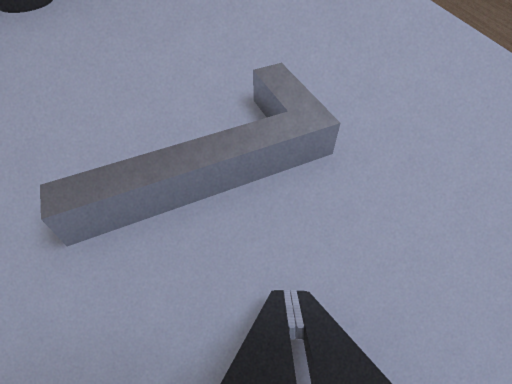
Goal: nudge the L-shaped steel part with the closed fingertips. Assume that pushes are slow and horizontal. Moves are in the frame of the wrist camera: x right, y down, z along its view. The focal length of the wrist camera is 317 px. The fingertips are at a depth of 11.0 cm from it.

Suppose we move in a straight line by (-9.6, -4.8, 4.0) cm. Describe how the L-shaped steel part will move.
It slides, and turns clockwise by about 25° (seen from above).

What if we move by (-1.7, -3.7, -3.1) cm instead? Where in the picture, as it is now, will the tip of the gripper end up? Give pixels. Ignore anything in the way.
(232, 187)
